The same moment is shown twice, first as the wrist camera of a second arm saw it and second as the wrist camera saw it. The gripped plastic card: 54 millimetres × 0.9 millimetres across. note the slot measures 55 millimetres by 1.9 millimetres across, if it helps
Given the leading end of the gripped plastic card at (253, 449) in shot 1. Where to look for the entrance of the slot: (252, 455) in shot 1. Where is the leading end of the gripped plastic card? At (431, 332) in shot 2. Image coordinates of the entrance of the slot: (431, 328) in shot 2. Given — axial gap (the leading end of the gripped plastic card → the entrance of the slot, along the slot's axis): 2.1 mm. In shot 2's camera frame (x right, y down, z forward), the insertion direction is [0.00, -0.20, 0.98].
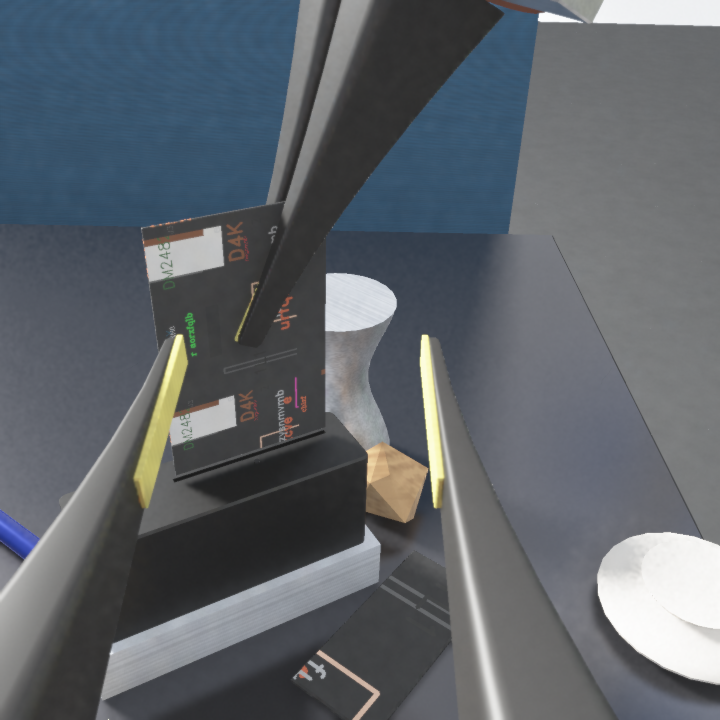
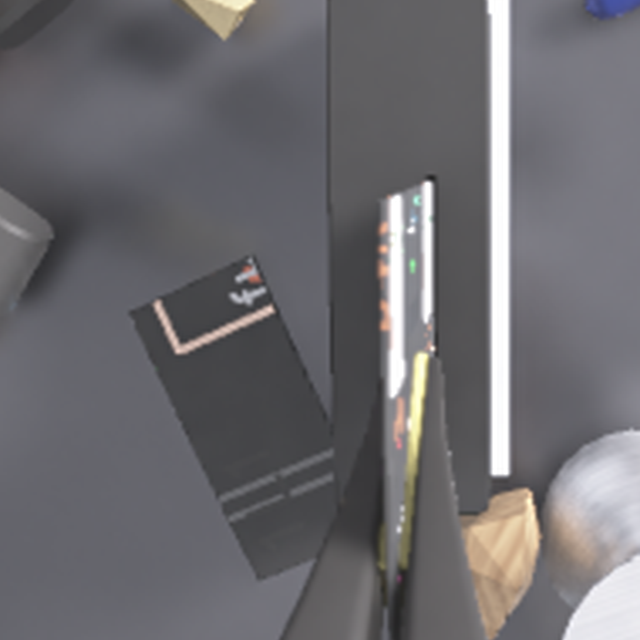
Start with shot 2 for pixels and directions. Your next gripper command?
It's lined up and straight, so push it straight in.
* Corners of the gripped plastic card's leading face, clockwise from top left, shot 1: (179, 473), (320, 427), (321, 428), (180, 474)
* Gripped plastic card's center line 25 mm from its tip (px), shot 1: (249, 389)
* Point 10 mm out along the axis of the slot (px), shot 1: (251, 431)
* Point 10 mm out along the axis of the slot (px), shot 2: (428, 337)
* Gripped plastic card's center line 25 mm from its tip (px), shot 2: (422, 356)
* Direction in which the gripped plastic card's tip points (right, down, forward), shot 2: [0.00, -0.20, 0.98]
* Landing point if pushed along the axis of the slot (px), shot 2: (432, 330)
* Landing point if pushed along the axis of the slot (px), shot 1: (253, 454)
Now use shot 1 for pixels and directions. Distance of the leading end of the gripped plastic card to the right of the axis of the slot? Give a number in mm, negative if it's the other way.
0.4
